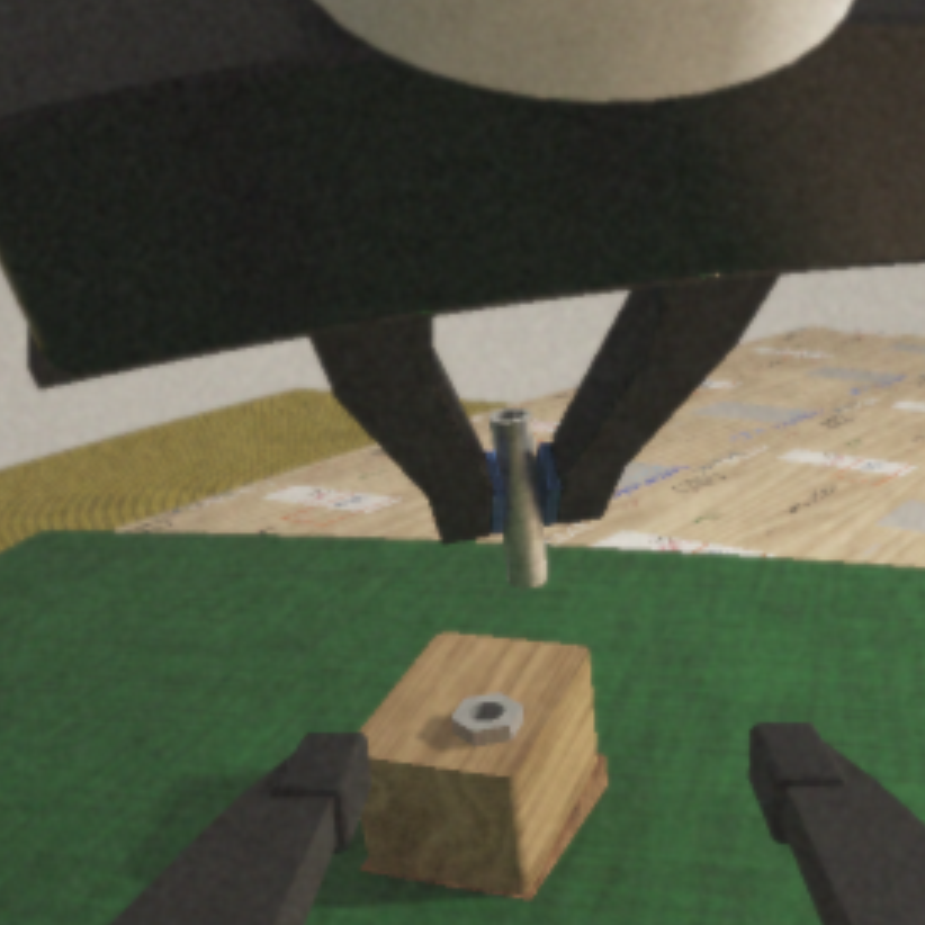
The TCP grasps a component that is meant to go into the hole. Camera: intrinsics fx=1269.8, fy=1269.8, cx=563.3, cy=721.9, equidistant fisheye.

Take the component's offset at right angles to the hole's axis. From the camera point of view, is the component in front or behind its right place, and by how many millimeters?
In front, 21.7 mm
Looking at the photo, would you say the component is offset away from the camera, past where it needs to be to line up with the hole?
No
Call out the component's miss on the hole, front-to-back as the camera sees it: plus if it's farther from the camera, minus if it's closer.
-21.7 mm
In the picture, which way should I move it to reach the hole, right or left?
left
